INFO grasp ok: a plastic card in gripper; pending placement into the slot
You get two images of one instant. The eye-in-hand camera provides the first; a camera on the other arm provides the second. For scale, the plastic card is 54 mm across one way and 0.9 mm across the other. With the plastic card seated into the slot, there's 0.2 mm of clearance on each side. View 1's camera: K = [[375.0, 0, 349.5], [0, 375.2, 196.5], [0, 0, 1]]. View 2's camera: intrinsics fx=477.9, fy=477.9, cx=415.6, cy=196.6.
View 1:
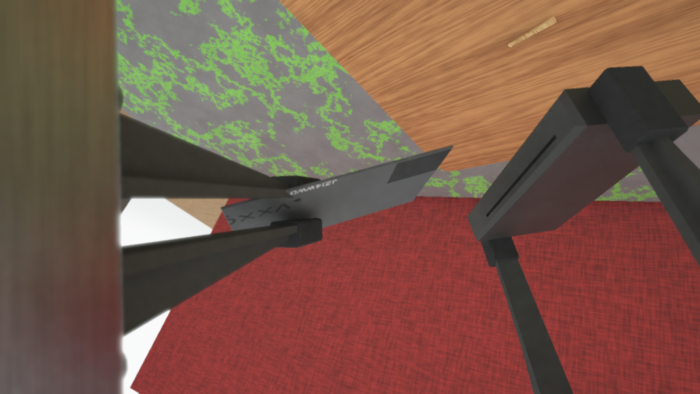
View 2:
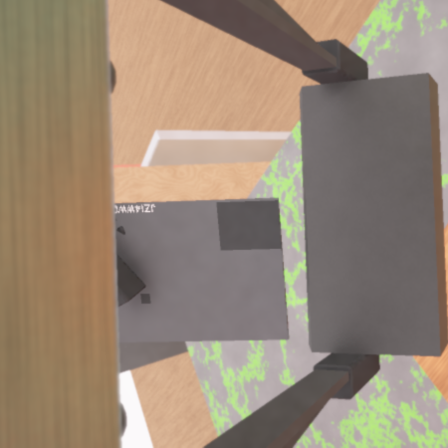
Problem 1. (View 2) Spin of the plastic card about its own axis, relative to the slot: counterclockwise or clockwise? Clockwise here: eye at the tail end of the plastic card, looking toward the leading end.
clockwise
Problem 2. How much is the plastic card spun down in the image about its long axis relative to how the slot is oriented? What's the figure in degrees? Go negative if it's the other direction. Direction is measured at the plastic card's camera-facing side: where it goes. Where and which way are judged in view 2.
7.6
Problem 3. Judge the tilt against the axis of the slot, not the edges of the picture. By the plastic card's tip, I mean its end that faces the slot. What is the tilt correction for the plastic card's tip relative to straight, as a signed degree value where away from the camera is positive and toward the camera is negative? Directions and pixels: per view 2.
-10.1°
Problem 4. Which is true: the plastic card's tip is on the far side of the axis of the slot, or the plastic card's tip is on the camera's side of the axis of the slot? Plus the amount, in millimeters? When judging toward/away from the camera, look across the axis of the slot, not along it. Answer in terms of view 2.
22.2 mm to the far side
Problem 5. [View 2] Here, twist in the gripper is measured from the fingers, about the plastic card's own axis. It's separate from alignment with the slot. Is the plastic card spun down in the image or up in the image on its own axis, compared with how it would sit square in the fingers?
up
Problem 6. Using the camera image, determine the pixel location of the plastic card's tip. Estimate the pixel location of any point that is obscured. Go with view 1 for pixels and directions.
(430, 177)
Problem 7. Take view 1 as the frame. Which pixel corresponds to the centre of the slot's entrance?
(515, 182)
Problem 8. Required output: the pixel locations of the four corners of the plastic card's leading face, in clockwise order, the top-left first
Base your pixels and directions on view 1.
(451, 146), (452, 148), (413, 199), (413, 198)
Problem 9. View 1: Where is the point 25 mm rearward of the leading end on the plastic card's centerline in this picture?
(378, 191)
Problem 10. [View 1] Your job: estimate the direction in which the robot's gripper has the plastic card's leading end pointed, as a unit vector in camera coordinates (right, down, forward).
[0.93, -0.26, 0.24]
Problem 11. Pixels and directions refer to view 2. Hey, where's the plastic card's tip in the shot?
(283, 269)
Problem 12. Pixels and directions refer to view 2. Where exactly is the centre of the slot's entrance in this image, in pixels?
(307, 205)
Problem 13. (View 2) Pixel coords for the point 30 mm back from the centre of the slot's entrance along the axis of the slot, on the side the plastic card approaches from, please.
(225, 208)
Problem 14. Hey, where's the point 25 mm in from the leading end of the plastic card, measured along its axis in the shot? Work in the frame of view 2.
(218, 271)
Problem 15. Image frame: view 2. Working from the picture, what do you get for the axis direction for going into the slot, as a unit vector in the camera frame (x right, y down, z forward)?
[0.97, -0.04, -0.23]
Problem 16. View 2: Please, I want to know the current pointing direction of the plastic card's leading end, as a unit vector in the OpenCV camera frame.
[1.00, -0.03, -0.06]
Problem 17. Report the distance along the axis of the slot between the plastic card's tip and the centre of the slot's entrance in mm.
20.7 mm
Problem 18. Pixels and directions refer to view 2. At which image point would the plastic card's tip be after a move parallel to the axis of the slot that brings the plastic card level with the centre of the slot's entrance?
(335, 269)
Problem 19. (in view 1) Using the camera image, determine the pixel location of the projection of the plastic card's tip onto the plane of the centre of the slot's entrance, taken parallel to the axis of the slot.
(473, 171)
